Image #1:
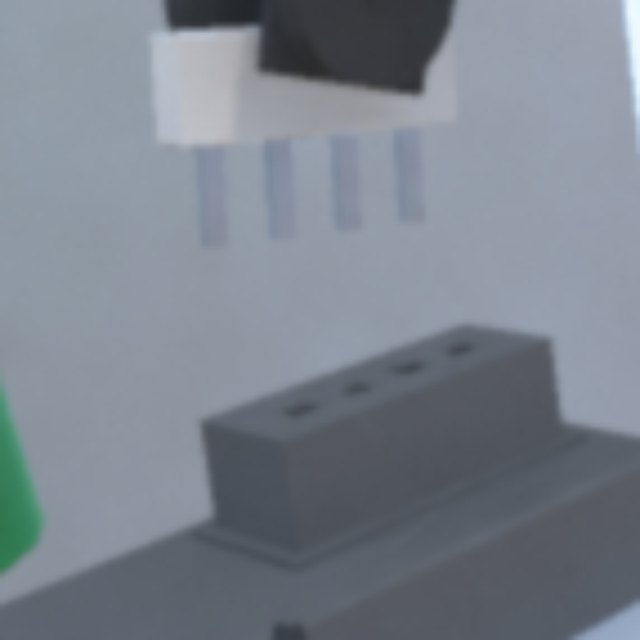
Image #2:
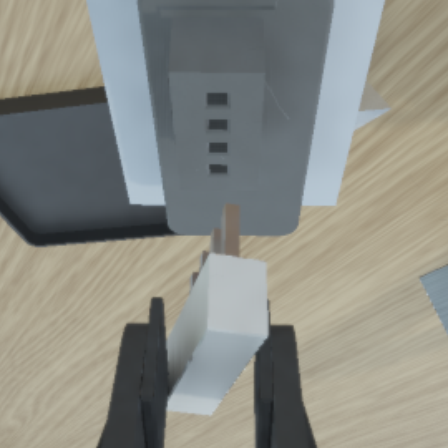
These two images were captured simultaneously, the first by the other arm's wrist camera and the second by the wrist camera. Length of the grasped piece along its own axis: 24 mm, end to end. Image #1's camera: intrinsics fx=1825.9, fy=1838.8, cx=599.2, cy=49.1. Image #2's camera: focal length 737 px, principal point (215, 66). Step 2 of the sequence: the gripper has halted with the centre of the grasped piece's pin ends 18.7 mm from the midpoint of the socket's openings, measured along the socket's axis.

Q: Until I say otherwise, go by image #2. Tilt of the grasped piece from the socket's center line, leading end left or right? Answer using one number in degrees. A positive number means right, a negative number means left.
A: 0

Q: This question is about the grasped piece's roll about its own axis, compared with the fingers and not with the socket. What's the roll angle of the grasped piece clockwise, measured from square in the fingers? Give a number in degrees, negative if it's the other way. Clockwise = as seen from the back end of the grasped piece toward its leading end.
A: 15

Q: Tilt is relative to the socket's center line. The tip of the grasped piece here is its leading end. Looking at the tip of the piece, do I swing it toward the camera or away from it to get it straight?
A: Toward

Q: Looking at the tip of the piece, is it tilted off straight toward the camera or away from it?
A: Away

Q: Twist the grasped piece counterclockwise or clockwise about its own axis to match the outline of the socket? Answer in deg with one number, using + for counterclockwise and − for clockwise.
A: 15

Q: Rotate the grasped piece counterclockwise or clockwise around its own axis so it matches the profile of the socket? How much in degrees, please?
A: Counterclockwise, 15°

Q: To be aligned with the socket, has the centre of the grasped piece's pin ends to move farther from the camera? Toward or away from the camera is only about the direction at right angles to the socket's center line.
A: No

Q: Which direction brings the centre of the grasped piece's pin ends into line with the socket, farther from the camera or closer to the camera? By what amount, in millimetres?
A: Closer, 6 mm
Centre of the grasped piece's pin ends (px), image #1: (316, 233)
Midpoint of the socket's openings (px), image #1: (382, 377)
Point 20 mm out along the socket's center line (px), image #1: (359, 210)
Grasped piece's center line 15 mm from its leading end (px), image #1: (308, 102)
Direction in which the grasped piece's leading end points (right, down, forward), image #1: [0.05, 1.00, 0.04]
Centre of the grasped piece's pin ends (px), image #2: (213, 243)
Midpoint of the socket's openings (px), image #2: (217, 138)
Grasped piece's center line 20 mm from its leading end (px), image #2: (210, 353)
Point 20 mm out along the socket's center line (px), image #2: (216, 235)
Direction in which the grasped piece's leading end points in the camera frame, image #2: [0.02, -0.72, 0.70]
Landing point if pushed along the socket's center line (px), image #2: (214, 155)
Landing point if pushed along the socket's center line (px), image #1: (338, 391)

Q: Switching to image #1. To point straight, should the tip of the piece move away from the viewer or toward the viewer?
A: away
